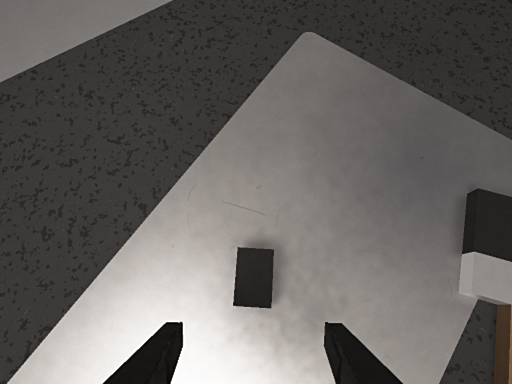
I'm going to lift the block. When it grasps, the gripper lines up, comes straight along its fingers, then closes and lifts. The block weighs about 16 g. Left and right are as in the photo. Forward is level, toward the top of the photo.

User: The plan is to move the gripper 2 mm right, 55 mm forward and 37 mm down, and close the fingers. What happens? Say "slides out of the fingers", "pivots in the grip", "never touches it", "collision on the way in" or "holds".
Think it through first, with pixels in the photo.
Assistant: Open fingertips: (206, 228) and (309, 228)
Their height above the table: 27 mm
Way in: clear.
Between the pads: nothing. They close 5 mm to the side of it.
Answer: never touches it

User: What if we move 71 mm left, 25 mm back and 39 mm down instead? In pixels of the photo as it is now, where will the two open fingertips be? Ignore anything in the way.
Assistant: (61, 377) and (178, 377)

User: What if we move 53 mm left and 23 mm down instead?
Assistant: (89, 328) and (211, 329)

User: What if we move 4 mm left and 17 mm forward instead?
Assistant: (178, 292) and (313, 293)
